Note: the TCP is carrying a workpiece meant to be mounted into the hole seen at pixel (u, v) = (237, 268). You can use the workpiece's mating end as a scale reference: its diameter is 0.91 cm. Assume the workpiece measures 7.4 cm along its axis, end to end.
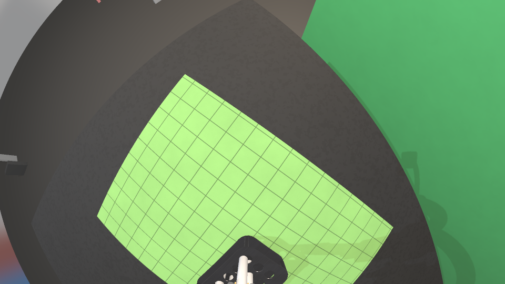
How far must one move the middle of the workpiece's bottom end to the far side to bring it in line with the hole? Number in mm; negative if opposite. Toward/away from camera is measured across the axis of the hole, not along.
14.3
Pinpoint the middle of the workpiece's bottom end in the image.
(243, 258)
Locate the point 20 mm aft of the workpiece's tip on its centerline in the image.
(242, 268)
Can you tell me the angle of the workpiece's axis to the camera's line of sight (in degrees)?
29
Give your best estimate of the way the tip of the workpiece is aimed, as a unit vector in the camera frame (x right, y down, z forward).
[0.01, 0.11, 0.99]
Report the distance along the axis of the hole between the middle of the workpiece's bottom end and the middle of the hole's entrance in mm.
0.2 mm
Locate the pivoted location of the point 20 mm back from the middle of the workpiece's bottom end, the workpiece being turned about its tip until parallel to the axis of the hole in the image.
(242, 268)
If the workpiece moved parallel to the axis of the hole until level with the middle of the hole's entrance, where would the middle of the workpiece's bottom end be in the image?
(243, 258)
